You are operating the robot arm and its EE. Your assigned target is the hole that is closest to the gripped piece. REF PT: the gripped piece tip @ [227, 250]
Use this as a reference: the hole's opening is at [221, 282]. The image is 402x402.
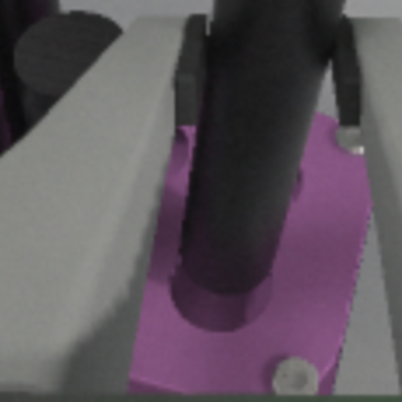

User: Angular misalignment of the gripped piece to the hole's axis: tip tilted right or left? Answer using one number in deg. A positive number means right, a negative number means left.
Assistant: -5
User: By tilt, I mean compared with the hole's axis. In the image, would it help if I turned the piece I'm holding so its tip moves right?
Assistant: Yes
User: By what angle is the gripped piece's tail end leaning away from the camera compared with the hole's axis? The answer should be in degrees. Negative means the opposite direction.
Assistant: -1
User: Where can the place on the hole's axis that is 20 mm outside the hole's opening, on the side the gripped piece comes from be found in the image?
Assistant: [223, 212]
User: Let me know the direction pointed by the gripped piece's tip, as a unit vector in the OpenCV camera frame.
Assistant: [-0.14, 0.72, 0.68]
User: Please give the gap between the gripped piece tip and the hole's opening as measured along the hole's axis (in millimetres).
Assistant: 8.4
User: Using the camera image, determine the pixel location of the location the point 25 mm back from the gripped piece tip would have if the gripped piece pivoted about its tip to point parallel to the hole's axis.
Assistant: [230, 153]
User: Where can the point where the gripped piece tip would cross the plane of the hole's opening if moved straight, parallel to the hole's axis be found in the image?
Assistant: [226, 278]
